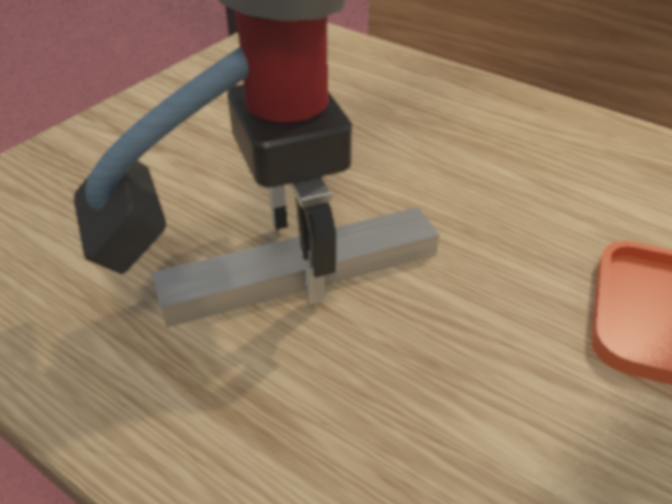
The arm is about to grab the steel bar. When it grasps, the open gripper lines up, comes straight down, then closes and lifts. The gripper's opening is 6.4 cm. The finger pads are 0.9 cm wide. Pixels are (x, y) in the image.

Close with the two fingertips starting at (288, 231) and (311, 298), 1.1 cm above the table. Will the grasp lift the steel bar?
Yes.
